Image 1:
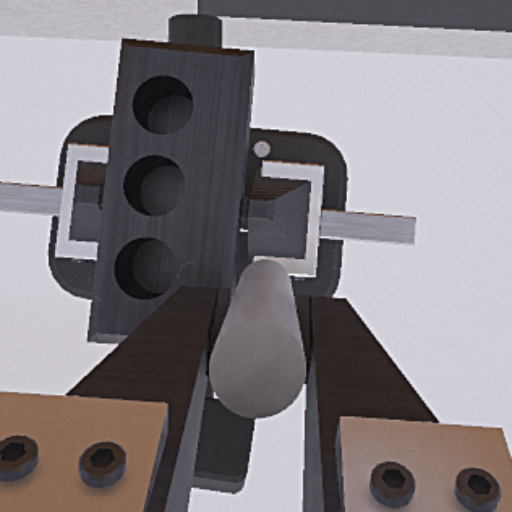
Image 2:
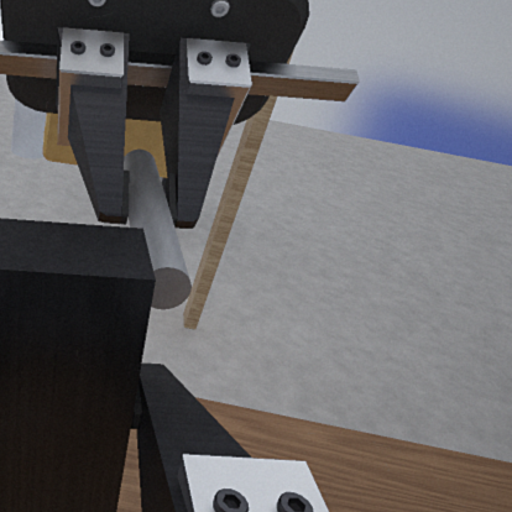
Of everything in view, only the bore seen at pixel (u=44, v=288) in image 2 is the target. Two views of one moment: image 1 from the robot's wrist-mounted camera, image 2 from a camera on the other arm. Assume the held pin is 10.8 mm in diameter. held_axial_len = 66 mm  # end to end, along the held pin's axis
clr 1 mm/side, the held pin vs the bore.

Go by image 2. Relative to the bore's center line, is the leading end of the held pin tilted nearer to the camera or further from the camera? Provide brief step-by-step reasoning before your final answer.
Leading end at (165, 289)
50 mm back along its center line: (143, 187)
If it were straight, that would be at (141, 200)
The difference has a component of 13.3 px nearer to the camera
At about 3.25 px/mm, that's 13.3 / 3.25 = 4.1 mm
Its back end leans asin(4.1 / 50) = 5° that way, so its leading end points further from the camera
Answer: Further
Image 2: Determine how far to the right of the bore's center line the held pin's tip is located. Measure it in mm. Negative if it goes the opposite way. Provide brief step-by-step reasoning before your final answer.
Leading end at (165, 289), bore at (44, 288)
Gap along the axis ≈ 0.6 mm
Pushed straight in, it lands at (165, 290)
Its miss has a component of 120.4 px to the right
Scale that way ≈ 4.85 px/mm
Offset = 120.4 / 4.85 = 24.8 mm
Answer: 24.8
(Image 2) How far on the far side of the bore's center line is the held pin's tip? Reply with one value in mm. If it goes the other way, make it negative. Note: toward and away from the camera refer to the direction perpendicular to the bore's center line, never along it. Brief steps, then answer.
Leading end at (165, 289), bore at (44, 288)
Gap along the axis ≈ 0.6 mm
Pushed straight in, it lands at (165, 290)
Its miss has a component of 10.2 px further from the camera
Scale that way ≈ 4.15 px/mm
Offset = 10.2 / 4.15 = 2.5 mm
Answer: 2.5
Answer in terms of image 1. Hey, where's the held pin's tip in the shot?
(265, 285)
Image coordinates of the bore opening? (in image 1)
(145, 268)
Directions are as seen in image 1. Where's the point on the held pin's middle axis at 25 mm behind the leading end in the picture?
(263, 306)
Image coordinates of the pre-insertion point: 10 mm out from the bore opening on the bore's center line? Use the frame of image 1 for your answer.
(136, 270)
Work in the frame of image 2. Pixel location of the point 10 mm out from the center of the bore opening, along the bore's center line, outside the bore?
(47, 265)
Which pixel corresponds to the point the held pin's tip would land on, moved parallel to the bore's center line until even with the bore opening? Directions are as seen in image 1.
(265, 285)
